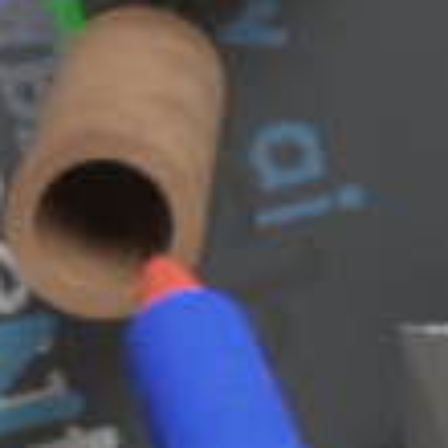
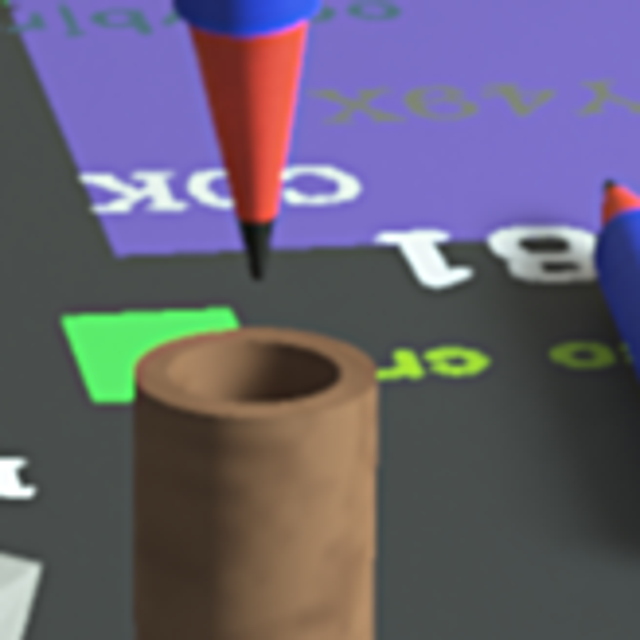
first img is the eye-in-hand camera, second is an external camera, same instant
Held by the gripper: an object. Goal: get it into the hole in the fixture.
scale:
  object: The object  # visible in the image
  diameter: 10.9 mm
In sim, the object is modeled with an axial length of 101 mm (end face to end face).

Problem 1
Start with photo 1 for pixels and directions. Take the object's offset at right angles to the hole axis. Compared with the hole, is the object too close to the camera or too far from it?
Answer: Too close
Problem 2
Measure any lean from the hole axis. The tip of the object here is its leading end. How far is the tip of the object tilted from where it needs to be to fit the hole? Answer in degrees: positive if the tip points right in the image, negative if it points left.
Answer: -11°
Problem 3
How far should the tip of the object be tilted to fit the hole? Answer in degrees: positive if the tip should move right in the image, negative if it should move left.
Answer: +11°
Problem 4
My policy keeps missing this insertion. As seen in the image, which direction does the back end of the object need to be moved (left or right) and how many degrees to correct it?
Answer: Left, 11 degrees
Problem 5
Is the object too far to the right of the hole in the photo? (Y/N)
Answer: Y
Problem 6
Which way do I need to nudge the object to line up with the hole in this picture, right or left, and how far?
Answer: Left, 5 mm
